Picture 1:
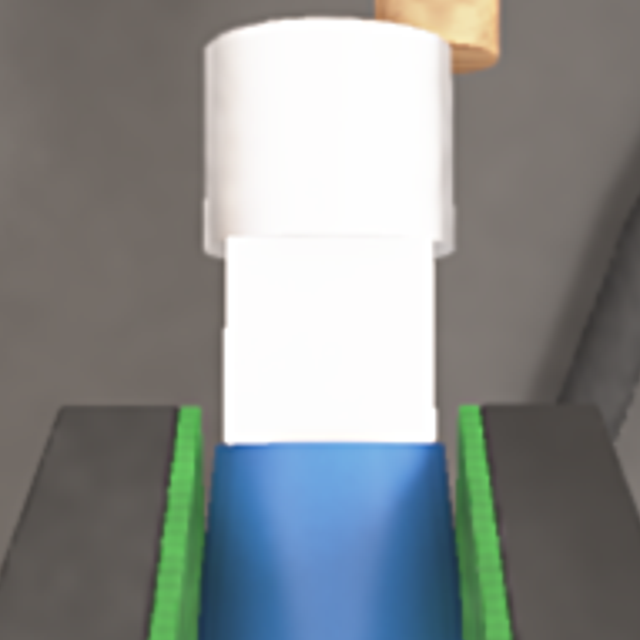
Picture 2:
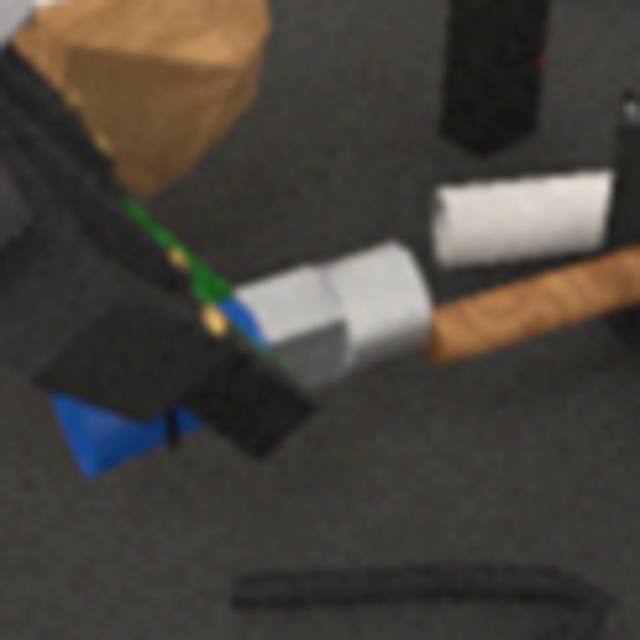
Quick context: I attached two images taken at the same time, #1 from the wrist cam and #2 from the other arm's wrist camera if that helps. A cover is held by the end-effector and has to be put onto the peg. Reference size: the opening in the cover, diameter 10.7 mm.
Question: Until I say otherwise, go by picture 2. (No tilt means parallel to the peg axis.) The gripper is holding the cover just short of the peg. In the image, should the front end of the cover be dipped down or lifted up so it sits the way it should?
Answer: down

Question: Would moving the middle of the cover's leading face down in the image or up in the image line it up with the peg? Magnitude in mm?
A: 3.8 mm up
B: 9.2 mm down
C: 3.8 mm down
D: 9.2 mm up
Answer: B

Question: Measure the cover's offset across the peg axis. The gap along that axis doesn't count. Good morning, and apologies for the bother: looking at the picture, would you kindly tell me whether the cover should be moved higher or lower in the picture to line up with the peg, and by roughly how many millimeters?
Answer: Lower, by 9.2 mm

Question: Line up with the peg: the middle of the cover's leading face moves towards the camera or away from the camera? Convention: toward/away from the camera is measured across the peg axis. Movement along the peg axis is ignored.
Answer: towards

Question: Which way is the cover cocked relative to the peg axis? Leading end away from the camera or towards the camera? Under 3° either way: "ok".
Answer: ok
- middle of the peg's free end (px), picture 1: (436, 58)
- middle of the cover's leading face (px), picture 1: (328, 48)
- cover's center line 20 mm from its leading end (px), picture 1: (329, 303)
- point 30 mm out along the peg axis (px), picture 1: (433, 433)
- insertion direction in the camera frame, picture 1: [0.01, -0.98, 0.20]
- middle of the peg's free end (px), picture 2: (430, 339)
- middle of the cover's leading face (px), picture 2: (406, 294)
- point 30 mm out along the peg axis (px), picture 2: (278, 386)
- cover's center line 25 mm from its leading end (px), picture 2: (282, 336)
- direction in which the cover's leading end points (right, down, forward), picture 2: [0.86, -0.27, 0.44]
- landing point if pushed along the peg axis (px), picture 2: (409, 293)
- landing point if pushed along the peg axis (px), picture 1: (329, 41)

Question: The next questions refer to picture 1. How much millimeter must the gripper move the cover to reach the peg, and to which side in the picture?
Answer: 8.5 mm to the right

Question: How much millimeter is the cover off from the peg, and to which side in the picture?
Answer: 8.5 mm to the left

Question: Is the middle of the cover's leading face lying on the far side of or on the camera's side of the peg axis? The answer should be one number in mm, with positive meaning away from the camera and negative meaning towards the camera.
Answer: -4.6

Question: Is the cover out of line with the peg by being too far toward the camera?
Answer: Yes

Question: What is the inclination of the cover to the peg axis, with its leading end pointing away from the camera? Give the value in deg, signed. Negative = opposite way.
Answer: -2
